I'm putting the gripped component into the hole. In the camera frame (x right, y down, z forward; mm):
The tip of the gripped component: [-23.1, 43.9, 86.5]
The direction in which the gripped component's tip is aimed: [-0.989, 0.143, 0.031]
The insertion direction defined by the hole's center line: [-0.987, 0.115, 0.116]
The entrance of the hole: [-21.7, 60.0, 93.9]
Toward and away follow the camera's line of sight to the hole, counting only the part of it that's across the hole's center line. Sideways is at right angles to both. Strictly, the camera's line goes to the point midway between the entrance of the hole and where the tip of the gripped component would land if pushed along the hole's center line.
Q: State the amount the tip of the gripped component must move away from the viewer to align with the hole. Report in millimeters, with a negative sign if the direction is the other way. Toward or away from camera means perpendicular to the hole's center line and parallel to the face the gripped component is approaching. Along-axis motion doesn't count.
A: 14

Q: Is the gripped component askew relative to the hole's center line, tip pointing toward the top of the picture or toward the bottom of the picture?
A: down

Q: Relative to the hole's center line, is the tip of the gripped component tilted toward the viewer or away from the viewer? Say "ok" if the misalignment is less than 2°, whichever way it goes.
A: toward

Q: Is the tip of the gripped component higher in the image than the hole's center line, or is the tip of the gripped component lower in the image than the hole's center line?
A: higher
